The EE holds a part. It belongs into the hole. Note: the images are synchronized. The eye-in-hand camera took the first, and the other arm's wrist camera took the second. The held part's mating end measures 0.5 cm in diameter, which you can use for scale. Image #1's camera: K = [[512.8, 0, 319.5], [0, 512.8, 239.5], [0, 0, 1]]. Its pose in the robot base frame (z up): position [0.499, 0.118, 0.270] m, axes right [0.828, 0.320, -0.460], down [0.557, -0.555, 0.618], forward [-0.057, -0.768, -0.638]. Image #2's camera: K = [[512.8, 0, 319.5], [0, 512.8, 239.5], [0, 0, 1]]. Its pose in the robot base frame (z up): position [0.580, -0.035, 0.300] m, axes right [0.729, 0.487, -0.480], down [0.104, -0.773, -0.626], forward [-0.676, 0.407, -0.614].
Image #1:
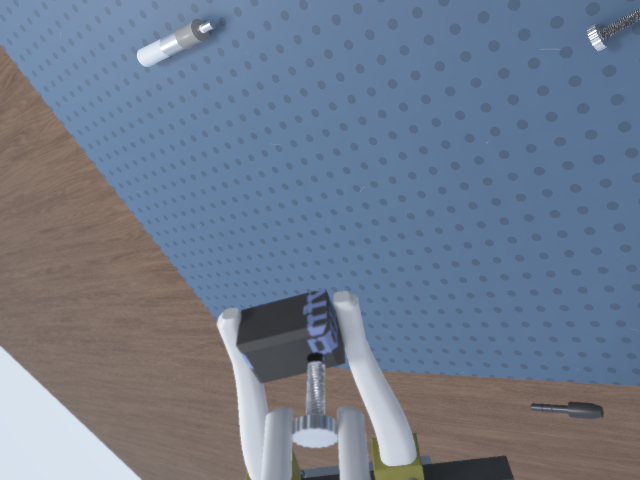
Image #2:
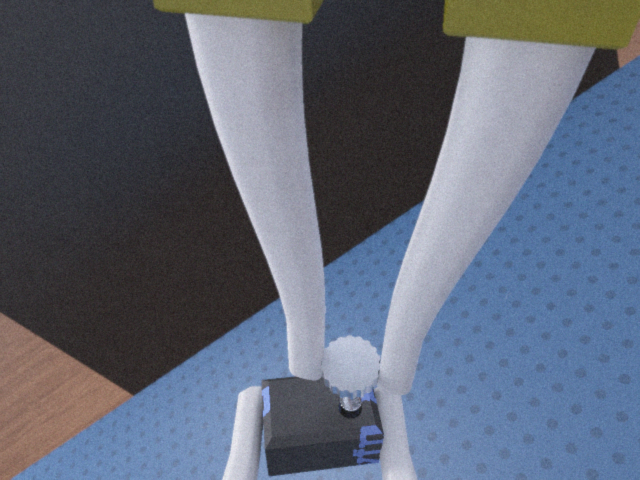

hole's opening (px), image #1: (316, 358)
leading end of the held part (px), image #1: (316, 365)
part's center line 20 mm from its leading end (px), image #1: (315, 436)
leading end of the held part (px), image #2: (350, 400)
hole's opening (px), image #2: (350, 407)
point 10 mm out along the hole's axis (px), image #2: (352, 384)
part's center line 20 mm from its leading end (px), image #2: (350, 364)
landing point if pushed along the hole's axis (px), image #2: (350, 406)
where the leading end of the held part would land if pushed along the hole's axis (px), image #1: (316, 358)
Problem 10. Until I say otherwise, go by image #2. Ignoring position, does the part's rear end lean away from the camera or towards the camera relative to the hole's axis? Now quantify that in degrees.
towards, 10°
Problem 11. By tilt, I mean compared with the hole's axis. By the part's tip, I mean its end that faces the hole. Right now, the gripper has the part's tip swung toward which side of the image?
Right
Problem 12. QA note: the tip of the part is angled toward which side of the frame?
Right
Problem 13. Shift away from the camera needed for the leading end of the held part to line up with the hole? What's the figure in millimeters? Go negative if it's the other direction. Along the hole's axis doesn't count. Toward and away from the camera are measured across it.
-0.2
